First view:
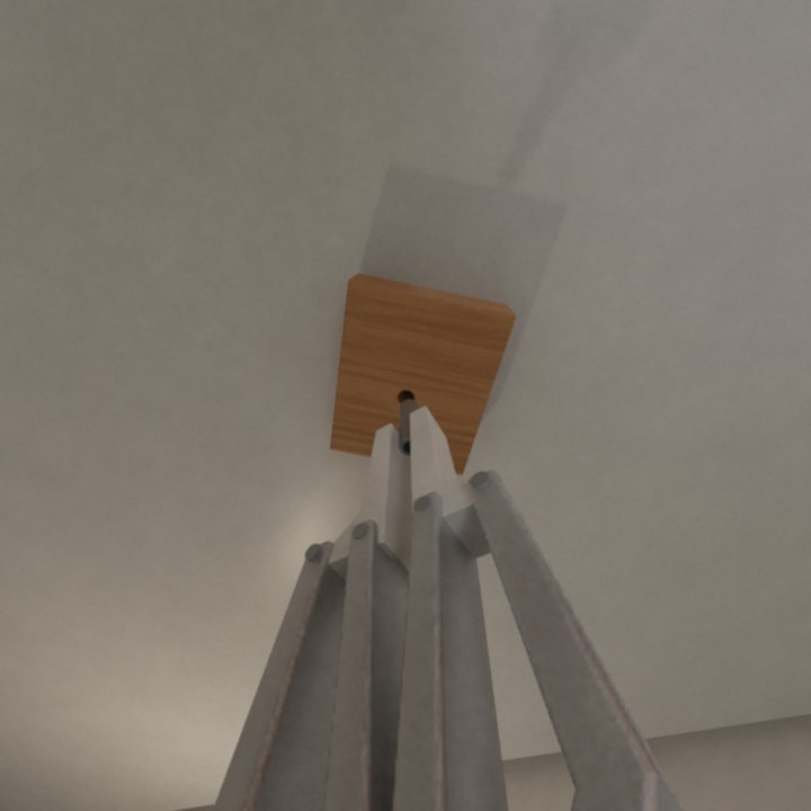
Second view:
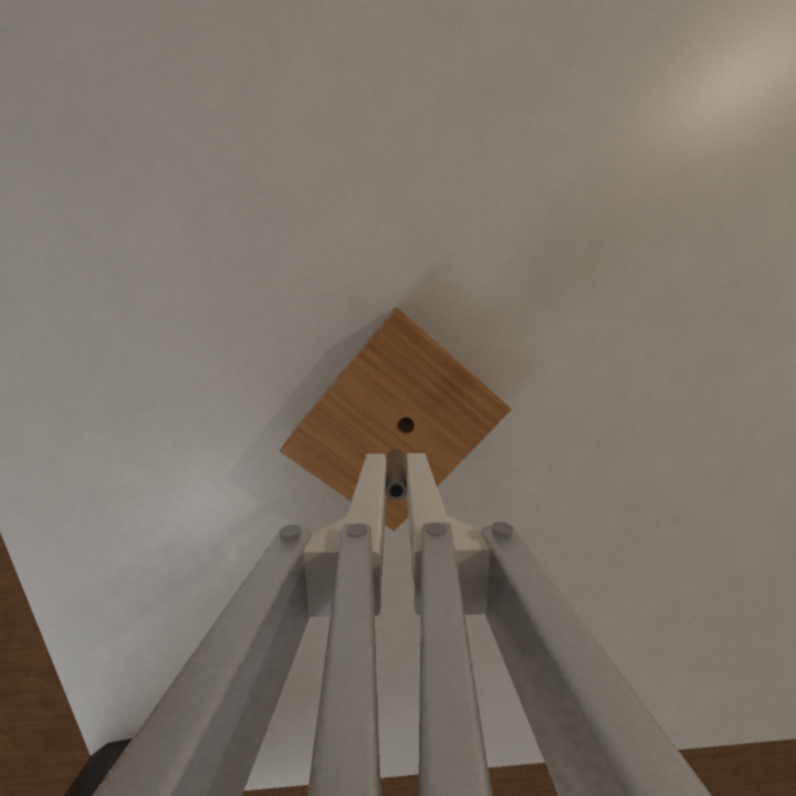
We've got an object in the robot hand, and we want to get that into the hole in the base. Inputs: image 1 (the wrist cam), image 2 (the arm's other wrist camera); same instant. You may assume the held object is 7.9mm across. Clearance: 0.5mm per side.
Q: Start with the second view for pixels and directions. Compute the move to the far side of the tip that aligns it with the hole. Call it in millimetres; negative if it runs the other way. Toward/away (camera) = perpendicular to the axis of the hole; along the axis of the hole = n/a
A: -4.3
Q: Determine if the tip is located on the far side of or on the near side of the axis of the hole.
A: far side
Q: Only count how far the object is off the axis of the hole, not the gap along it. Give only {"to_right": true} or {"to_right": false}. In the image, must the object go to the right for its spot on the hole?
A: {"to_right": true}
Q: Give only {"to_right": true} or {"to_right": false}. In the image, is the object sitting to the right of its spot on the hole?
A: {"to_right": false}
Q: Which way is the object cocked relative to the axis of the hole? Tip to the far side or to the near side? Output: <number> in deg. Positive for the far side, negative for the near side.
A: +3
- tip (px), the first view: (409, 407)
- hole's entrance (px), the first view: (406, 398)
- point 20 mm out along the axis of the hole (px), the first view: (403, 417)
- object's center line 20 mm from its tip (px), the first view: (409, 432)
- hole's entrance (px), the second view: (406, 426)
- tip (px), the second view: (395, 457)
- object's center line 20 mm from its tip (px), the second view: (396, 478)
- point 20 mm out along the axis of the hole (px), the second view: (409, 441)
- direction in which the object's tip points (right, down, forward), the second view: [-0.01, -0.23, 0.97]
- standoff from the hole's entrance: 24.4 mm
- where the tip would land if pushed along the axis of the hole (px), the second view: (393, 436)
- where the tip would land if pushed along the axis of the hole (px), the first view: (411, 384)
